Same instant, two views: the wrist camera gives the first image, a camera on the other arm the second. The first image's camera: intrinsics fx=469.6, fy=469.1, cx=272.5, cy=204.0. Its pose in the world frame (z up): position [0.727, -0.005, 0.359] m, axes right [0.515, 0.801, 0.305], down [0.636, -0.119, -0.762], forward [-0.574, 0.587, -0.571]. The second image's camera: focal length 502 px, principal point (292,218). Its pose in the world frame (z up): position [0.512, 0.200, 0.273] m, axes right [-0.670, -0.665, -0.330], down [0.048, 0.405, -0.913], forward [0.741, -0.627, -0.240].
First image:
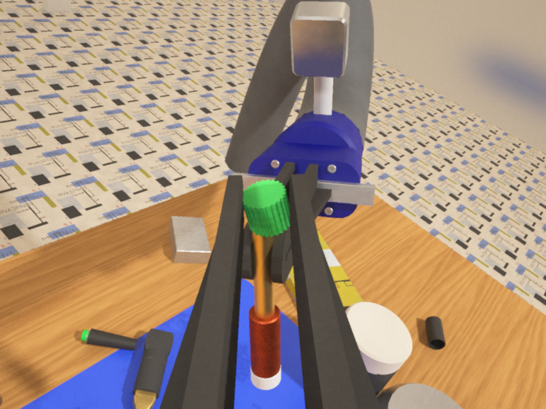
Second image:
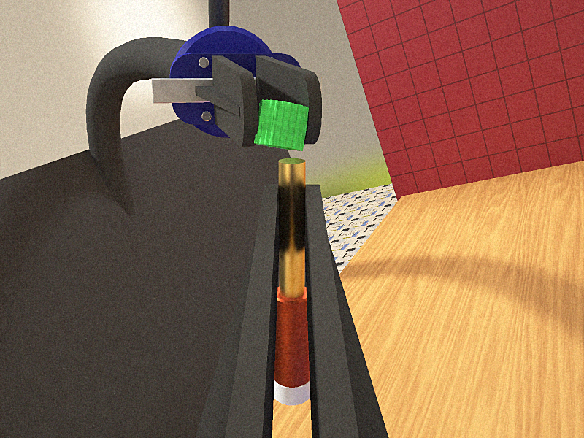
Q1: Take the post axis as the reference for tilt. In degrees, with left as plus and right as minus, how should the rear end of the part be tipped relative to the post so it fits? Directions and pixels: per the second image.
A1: +9°
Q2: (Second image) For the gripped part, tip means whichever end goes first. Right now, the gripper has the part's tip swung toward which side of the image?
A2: Left
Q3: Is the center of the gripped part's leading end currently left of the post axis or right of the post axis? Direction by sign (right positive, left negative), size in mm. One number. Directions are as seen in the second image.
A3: -4
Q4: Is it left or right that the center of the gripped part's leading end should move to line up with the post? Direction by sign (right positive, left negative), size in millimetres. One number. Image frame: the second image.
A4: +4
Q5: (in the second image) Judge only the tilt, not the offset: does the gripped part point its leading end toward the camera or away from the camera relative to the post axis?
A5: Toward
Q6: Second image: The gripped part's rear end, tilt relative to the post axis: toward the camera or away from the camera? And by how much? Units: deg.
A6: Away, 13 degrees
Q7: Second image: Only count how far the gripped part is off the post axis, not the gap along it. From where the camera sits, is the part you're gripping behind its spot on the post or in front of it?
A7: Behind
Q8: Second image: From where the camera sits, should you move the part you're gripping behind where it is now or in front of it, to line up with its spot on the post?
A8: In front
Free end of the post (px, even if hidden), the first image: (262,220)
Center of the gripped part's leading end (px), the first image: (270,221)
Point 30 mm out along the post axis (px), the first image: (261,146)
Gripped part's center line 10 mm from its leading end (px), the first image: (265,201)
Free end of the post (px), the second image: (291,160)
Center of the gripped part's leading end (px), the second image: (278,147)
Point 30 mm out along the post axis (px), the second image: (291,59)
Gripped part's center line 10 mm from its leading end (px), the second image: (283,115)
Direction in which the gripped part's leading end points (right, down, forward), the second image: [-0.15, 0.98, 0.10]
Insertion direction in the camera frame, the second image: [0.00, 0.95, 0.31]
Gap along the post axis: 3 mm
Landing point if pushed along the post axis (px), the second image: (278,157)
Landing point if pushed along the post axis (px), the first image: (271,229)
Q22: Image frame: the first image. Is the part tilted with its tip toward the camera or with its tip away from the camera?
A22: It's tilted 10° with its tip away from the camera.
